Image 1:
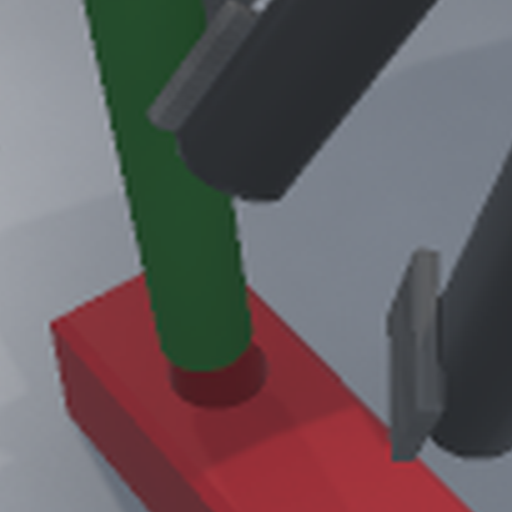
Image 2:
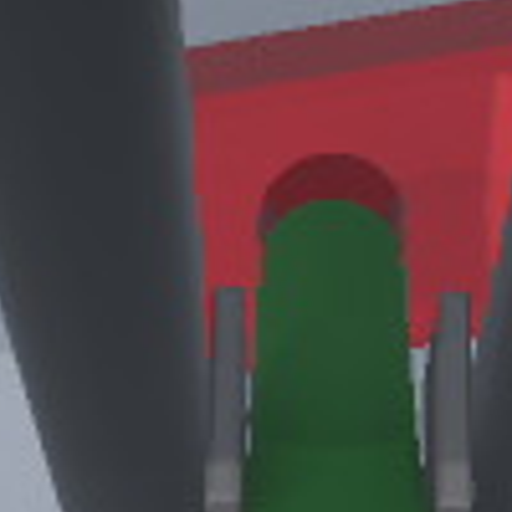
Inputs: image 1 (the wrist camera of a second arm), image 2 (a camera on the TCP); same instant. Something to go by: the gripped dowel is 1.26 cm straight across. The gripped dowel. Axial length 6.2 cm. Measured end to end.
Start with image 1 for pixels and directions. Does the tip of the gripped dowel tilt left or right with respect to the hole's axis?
Right

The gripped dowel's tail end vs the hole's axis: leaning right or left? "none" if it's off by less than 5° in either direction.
none

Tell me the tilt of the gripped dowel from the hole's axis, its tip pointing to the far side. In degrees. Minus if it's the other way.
1.2
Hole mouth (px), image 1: (217, 369)
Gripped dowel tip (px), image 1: (205, 334)
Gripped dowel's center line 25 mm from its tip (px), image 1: (181, 202)
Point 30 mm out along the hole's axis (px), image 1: (205, 212)
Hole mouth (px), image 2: (332, 227)
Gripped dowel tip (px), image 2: (330, 268)
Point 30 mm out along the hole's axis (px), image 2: (336, 342)
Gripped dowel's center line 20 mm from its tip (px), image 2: (332, 363)
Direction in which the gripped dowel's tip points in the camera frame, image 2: [0.00, -0.49, 0.87]
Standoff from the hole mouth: 0.008 m
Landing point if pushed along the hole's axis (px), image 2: (329, 240)
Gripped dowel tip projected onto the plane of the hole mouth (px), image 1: (208, 372)
